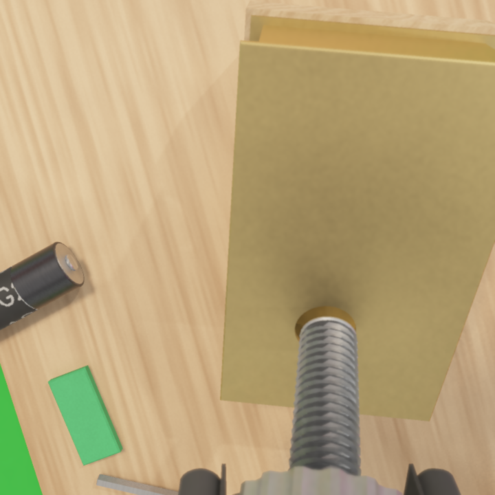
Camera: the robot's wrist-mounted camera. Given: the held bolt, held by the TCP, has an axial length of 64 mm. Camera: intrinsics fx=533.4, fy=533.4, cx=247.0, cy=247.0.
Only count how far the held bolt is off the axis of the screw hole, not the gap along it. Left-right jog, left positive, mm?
0.8 mm
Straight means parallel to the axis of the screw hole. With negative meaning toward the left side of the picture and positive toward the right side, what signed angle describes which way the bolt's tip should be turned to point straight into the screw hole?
-5°
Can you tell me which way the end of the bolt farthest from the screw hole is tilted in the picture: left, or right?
Left
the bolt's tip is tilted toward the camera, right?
yes
